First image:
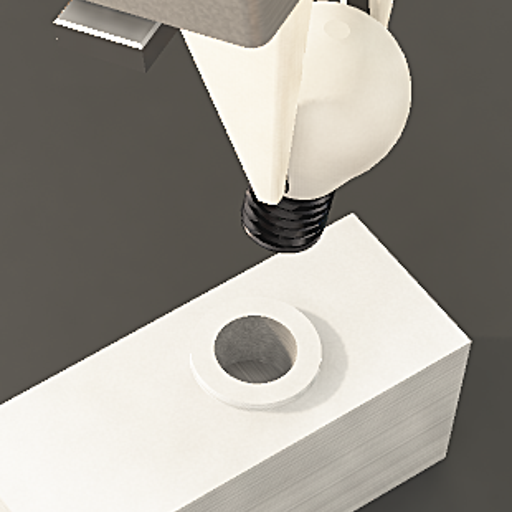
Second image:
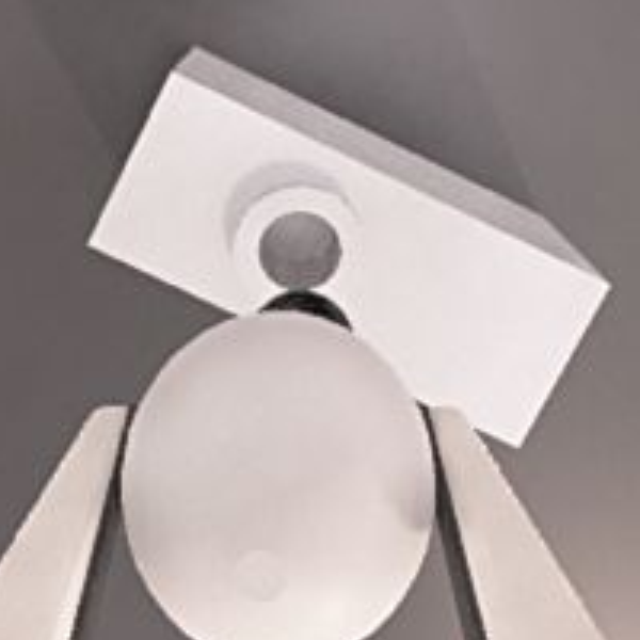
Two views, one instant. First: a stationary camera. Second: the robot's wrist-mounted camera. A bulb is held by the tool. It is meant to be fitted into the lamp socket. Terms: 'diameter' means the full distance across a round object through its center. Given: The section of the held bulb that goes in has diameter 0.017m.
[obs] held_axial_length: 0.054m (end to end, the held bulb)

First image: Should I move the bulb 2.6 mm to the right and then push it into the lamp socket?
No. That move goes the wrong way. Tilt the bulb's back end 7° to the left and 3° nearer to the camera, pivoting on its leading end. Shift the bulb 2.6 mm to the left. Then push it straight in.
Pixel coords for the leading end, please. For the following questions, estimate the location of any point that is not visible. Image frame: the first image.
(281, 222)
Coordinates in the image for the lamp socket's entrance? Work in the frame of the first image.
(255, 349)
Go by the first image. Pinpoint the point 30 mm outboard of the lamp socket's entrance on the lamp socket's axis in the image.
(263, 264)
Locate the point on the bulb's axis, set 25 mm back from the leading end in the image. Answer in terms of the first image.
(305, 137)
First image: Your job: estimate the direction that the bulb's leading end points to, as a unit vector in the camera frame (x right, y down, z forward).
[-0.08, 0.60, 0.80]
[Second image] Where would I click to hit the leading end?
(301, 340)
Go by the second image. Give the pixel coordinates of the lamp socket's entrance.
(299, 251)
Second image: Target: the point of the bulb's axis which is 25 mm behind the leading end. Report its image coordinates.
(288, 418)
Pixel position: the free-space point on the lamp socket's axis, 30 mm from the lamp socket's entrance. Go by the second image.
(304, 314)
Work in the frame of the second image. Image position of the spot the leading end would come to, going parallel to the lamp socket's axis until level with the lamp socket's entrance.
(295, 240)
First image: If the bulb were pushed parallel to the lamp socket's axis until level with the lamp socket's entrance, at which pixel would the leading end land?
(268, 351)
